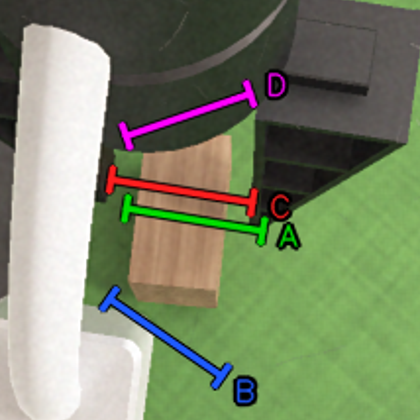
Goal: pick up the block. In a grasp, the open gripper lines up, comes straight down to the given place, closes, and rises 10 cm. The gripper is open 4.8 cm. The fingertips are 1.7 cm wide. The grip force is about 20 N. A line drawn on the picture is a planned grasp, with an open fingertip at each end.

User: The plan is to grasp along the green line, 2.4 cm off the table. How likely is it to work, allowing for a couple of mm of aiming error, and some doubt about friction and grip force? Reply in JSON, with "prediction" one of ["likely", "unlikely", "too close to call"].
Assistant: {"prediction": "likely"}
